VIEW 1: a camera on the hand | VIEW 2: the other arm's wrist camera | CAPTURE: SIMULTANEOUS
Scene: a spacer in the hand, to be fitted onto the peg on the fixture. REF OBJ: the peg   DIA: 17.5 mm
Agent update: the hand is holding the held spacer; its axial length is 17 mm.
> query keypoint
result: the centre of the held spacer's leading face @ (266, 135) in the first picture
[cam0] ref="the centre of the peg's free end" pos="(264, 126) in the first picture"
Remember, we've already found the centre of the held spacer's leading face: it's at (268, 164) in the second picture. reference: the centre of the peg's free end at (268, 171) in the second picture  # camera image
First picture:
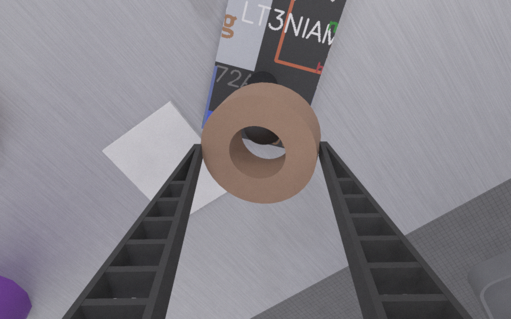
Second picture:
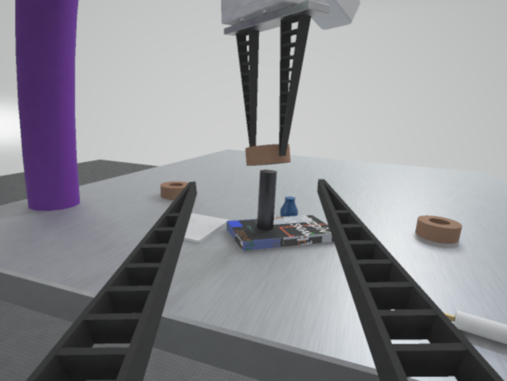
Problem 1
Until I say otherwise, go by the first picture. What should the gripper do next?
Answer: Tilt the spacer's tail end 13° to the right, pivoting on its leading end. Then slide it straight on.
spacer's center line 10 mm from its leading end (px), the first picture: (261, 145)
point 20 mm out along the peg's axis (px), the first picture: (265, 145)
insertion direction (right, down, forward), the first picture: [0.00, -0.45, 0.89]
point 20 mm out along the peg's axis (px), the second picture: (269, 151)
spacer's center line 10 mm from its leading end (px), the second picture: (267, 154)
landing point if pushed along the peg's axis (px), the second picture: (268, 171)
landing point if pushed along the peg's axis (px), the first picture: (266, 128)
